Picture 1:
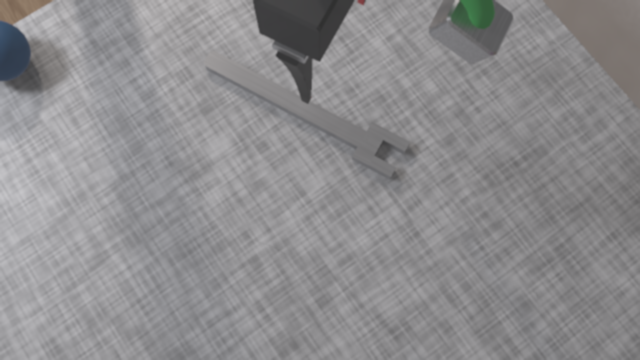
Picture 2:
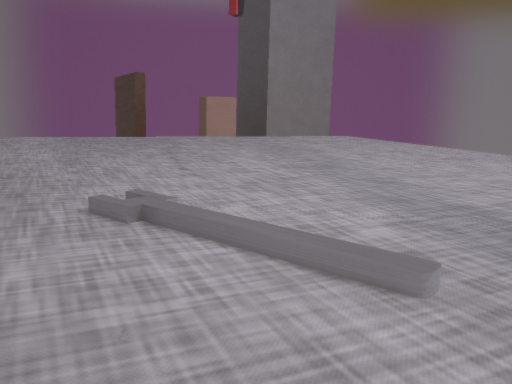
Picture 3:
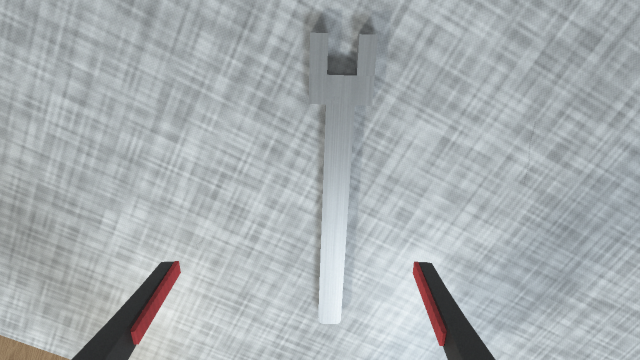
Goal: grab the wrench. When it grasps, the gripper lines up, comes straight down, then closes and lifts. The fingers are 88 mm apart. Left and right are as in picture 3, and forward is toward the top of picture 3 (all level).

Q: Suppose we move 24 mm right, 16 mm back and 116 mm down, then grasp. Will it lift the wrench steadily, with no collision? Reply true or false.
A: true

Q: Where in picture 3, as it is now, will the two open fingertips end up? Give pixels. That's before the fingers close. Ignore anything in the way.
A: (278, 186) and (407, 186)

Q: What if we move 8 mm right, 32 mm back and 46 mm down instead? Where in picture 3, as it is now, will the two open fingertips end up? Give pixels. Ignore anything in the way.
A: (235, 266) and (402, 267)

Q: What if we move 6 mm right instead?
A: (197, 266) and (429, 267)

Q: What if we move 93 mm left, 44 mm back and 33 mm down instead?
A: (32, 300) and (205, 300)

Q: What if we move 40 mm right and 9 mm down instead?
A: (288, 253) and (509, 254)
